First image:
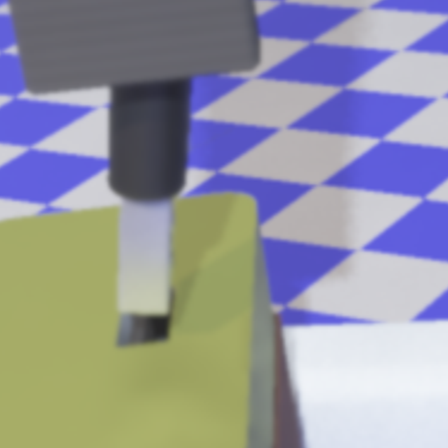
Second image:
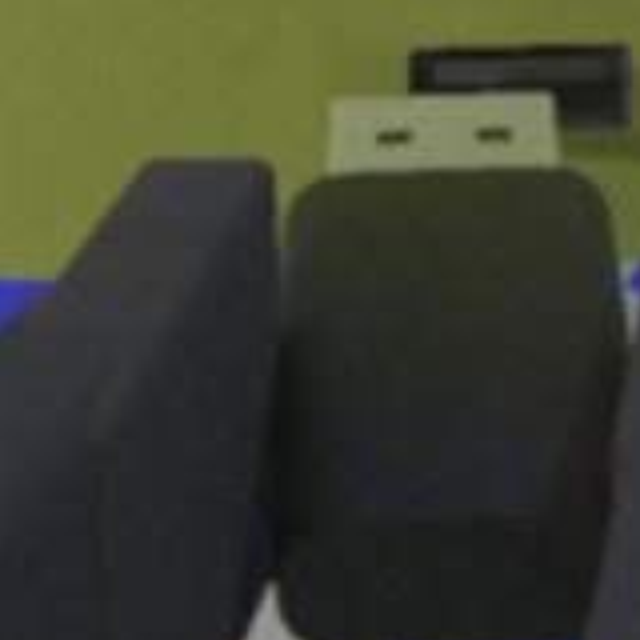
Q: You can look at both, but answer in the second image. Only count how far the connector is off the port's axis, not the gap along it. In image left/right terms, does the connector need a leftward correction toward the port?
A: No
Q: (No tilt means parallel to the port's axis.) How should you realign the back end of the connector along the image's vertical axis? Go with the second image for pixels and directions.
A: Tilt it up
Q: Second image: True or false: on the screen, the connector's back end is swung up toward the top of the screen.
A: False
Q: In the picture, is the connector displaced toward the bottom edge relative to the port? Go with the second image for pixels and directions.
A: Yes
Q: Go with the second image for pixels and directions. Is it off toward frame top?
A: No
